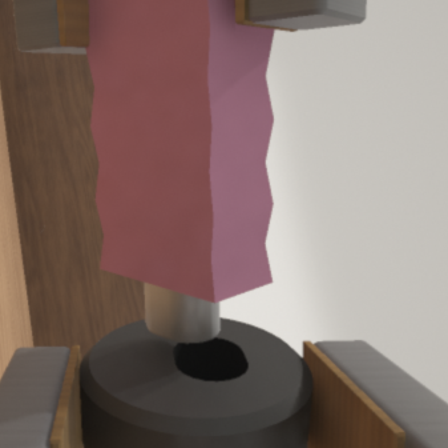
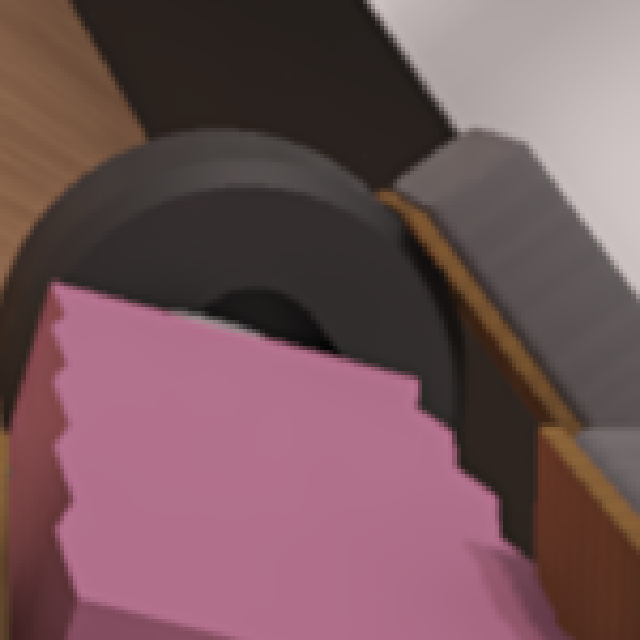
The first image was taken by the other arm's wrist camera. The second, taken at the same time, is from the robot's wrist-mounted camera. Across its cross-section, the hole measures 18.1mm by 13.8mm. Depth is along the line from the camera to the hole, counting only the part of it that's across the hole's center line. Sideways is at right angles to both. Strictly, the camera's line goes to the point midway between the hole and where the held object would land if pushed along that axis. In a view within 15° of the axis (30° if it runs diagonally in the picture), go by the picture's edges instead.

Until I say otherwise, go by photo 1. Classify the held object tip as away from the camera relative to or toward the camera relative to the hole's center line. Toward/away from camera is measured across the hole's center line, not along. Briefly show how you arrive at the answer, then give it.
Photo 1: tip at (182, 329), hole at (209, 357)
Photo 2: tip at (199, 380), hole at (266, 377)
Let g be the gap along the axis, d the offset away from photo 1's camera, and s the offset to the right in photo 1
s ≈ -5.4 mm
In photo 1 it looks 5.2 mm out along the axis: 0.88 g + 0.47 d + 0.01 s = 5.2
In photo 2 it looks -2.8 mm out along the axis: 0.36 g - 0.93 d + 0.02 s = -2.8
Solving: g = 3.7 mm, d = 4.3 mm
So: Away

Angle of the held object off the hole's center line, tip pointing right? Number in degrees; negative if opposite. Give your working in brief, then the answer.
Tip at (182, 329)
50 mm back along its center line: (174, 66)
If it were straight, that would be at (186, 65)
The difference has a component of 12.7 px left
At about 5.71 px/mm, that's 12.7 / 5.71 = 2.2 mm
Its tail end leans asin(2.2 / 50) = 3° that way, so its tip points right
So: 3

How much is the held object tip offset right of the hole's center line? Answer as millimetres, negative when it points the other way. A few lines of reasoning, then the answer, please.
Tip at (182, 329), hole at (209, 357)
Gap along the axis ≈ 3.7 mm
Pushed straight in, it lands at (182, 346)
Its miss has a component of 27.7 px left
Scale that way ≈ 5.13 px/mm
Offset = 27.7 / 5.13 = 5.4 mm
So: -5.4

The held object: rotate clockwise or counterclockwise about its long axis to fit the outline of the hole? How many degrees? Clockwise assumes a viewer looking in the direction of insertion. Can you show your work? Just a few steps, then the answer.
Across its tip, its midline runs from (162, 337) to (202, 322)
Matched to the hole, that would run from (154, 330) to (210, 327)
So it's rolled about 38° counterclockwise
So: Clockwise, 38°

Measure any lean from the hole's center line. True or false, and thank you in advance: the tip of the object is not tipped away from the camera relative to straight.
True

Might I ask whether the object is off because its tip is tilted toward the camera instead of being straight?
Yes
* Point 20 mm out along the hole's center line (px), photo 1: (212, 259)
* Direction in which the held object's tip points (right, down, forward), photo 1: [0.06, 0.97, 0.24]
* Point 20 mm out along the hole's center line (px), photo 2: (310, 454)
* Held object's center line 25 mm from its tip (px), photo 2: (225, 470)
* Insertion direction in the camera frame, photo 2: [-0.08, -0.16, 0.98]
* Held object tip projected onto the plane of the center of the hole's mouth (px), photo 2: (193, 367)
